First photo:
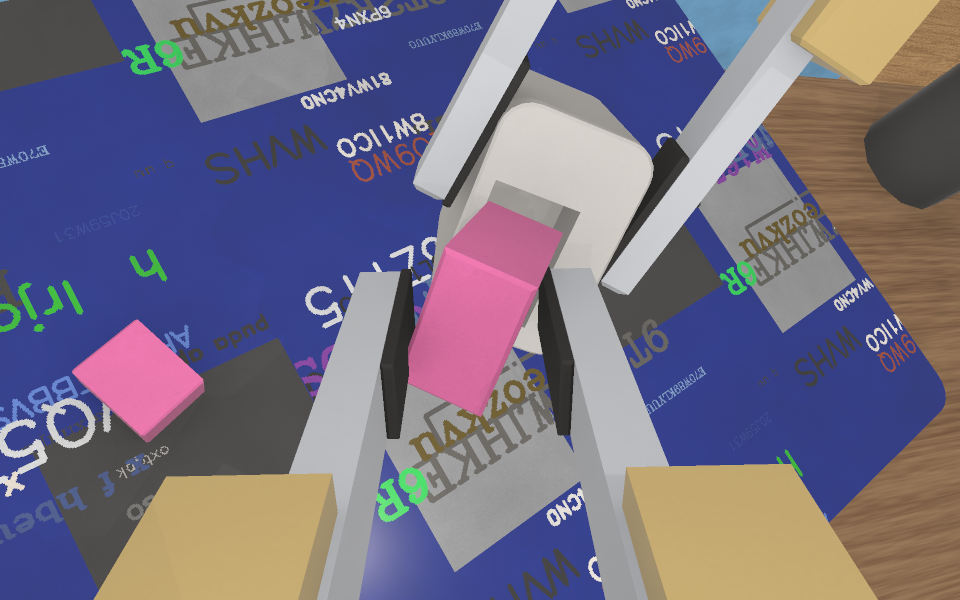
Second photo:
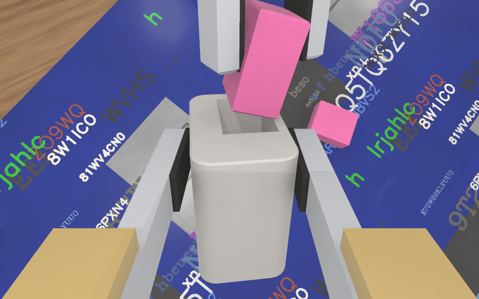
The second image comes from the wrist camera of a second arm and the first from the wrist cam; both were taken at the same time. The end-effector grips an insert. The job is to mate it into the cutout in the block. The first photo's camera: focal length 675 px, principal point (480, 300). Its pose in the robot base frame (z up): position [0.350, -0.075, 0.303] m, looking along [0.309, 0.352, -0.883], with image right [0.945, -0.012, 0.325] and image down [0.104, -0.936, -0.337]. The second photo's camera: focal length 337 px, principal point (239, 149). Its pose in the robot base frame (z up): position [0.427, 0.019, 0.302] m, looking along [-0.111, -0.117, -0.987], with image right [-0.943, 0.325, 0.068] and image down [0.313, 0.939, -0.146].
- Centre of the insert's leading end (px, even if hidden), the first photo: (503, 272)
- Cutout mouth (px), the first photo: (511, 257)
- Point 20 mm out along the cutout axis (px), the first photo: (516, 295)
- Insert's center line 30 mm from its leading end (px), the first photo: (470, 324)
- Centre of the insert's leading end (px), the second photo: (247, 101)
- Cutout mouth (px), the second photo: (244, 113)
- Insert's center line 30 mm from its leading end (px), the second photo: (270, 25)
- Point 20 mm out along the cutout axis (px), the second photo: (245, 65)
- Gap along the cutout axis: 4.5 mm
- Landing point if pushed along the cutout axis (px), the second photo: (247, 111)
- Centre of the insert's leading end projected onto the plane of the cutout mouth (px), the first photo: (502, 264)
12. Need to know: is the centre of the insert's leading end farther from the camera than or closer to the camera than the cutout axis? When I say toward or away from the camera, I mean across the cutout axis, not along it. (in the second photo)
Farther
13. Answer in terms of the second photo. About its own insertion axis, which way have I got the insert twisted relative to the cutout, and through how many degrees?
Counterclockwise, through 2 degrees.
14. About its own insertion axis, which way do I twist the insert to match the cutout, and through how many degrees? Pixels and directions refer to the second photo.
Clockwise, through 2 degrees.
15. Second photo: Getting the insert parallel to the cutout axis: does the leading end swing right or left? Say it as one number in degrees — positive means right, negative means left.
+15
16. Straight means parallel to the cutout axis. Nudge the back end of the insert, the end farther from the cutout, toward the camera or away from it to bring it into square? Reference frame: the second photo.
Toward the camera
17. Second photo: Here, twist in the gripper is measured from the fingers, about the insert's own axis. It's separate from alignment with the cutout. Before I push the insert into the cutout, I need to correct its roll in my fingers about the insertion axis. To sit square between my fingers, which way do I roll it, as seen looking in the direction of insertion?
Counterclockwise
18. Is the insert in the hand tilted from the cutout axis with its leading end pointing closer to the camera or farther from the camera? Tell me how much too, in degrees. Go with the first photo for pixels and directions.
Farther, 6°
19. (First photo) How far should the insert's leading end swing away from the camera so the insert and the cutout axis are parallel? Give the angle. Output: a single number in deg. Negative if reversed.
-6
